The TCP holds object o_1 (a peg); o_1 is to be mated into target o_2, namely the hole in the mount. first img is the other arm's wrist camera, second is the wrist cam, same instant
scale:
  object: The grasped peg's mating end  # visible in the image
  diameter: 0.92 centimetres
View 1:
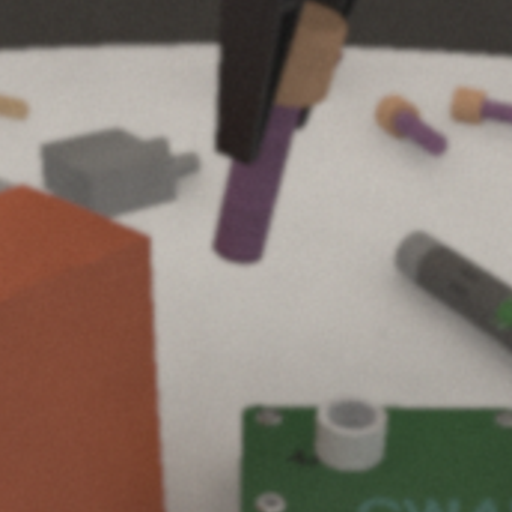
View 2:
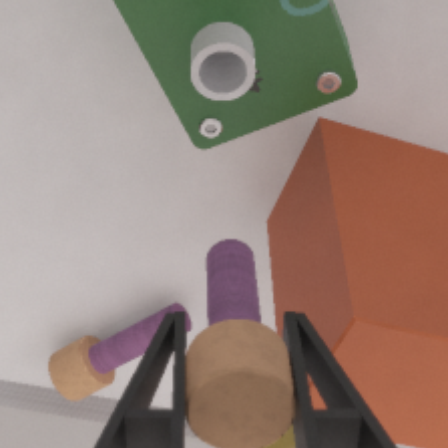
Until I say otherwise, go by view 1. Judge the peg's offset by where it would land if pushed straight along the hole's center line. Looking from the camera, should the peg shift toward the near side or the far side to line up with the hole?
Near side
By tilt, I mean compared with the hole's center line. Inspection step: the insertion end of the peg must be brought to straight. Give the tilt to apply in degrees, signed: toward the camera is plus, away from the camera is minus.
5°
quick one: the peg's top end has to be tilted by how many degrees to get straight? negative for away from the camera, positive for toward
-5°
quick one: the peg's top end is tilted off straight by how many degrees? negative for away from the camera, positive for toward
+5°
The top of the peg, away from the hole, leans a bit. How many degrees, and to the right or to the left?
11° to the right
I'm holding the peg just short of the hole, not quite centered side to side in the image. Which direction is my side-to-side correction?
Rightward.
